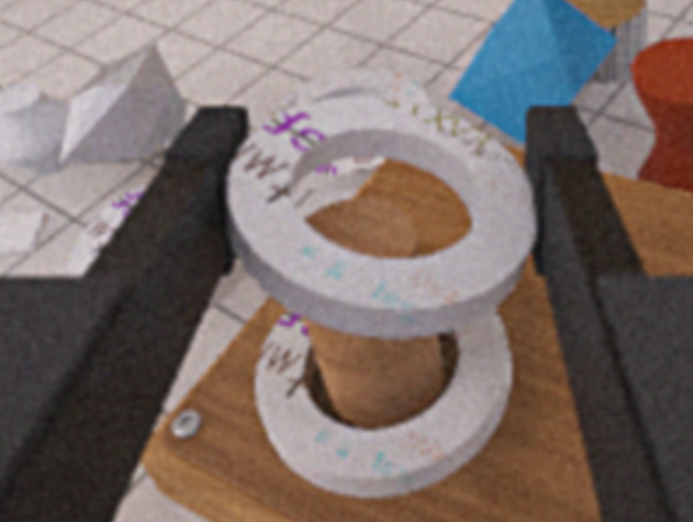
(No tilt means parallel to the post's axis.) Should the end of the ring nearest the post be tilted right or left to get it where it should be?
right

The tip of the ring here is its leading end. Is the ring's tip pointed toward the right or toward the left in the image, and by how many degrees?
Toward the left, 17°

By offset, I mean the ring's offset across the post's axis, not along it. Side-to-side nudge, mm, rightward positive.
-6.7 mm

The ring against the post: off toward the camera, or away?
toward the camera

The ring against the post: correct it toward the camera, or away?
away
